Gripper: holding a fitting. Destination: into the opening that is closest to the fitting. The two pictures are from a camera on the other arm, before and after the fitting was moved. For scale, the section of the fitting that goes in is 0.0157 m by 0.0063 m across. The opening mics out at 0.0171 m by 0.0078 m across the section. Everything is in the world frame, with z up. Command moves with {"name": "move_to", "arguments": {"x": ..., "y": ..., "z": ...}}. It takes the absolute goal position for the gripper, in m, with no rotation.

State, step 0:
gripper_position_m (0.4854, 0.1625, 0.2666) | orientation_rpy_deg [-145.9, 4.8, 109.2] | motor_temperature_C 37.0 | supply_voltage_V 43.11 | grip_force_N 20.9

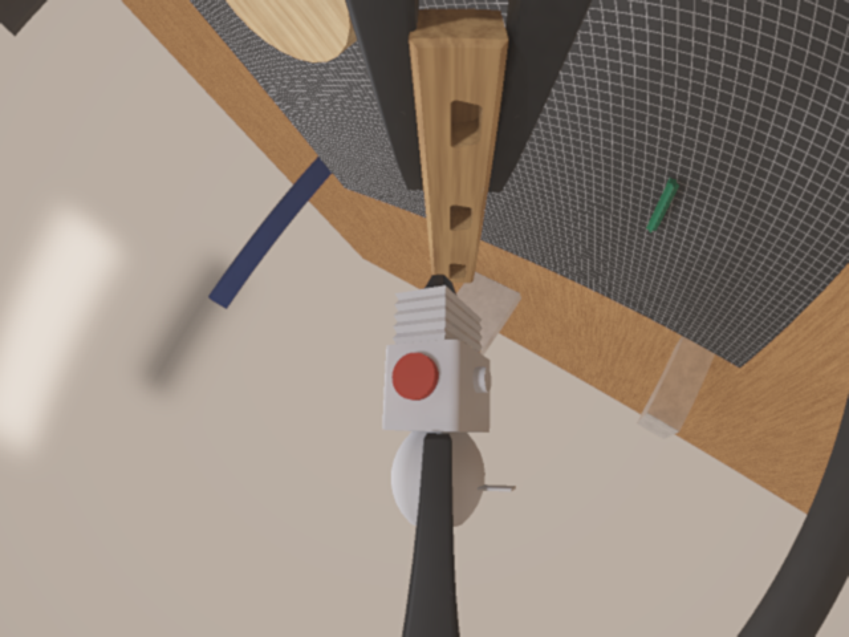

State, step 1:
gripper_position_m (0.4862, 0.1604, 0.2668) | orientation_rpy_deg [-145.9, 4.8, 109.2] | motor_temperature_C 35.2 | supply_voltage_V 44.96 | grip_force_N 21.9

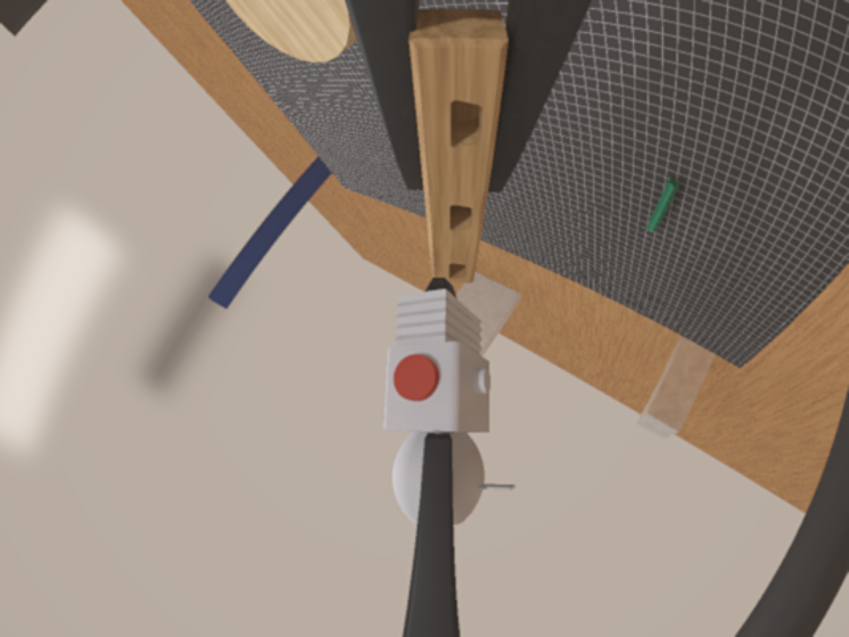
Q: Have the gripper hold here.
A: {"name": "move_to", "arguments": {"x": 0.4862, "y": 0.1604, "z": 0.2668}}
